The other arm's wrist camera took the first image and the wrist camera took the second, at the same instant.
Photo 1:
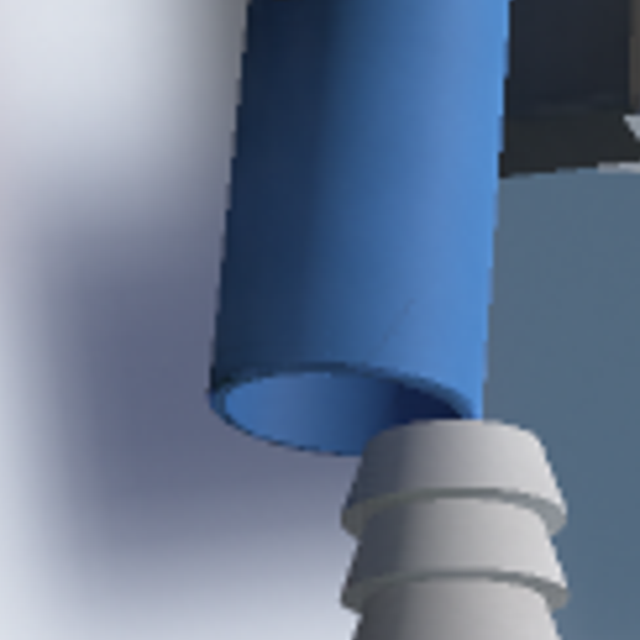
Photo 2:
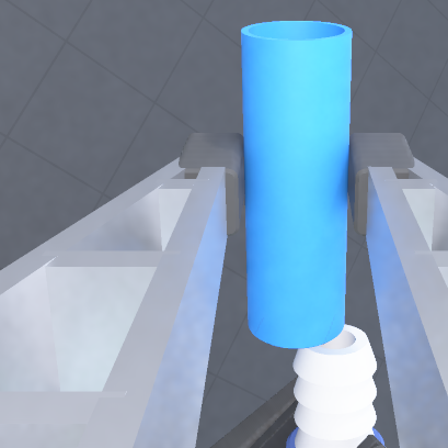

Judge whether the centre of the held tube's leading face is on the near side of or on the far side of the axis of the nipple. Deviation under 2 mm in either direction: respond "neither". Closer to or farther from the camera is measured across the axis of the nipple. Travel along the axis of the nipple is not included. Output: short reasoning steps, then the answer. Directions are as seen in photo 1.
Photo 1: leading end at (343, 415), nipple at (452, 449)
Photo 2: leading end at (296, 322), nipple at (334, 338)
Let g be the gap along the axis, d the offset away from photo 1's camera, and s the offset to the right in photo 1
s ≈ -6.8 mm
In photo 1 it looks 2.2 mm out along the axis: 0.95 g - 0.32 d - 0.01 s = 2.2
In photo 2 it looks -6.7 mm across the axis (right is positive): 0.9 d + 0.43 s = -6.7
Solving: g = 0.8 mm, d = -4.2 mm
Final answer: Near side

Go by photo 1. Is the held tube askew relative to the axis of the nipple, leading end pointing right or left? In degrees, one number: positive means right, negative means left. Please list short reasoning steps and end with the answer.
Leading end at (343, 415)
20 mm back along its center line: (369, 118)
If it were straight, that would be at (344, 119)
The difference has a component of 24.8 px right
At about 15.68 px/mm, that's 24.8 / 15.68 = 1.6 mm
Its rear end leans asin(1.6 / 20) = 5° that way, so its leading end points left
Final answer: -5

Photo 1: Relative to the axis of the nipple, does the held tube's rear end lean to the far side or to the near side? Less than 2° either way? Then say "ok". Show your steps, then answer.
Leading end at (343, 415)
20 mm back along its center line: (369, 118)
If it were straight, that would be at (344, 119)
The difference has a component of 1.9 px to the near side
At about 7.56 px/mm, that's 1.9 / 7.56 = 0.3 mm
Its rear end leans asin(0.3 / 20) = 1° that way, so its leading end points to the far side
Final answer: ok
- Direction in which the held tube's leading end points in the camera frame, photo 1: [-0.08, 0.97, -0.23]
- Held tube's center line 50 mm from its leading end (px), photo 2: (296, 36)
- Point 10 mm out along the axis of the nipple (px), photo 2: (334, 284)
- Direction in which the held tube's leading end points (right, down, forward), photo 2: [0.00, 0.94, 0.35]
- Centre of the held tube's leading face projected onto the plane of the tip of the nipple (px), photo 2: (296, 326)
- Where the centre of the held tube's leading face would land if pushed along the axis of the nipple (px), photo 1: (343, 428)

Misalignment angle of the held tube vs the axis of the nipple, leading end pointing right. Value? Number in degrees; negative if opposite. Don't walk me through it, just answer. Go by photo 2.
-1
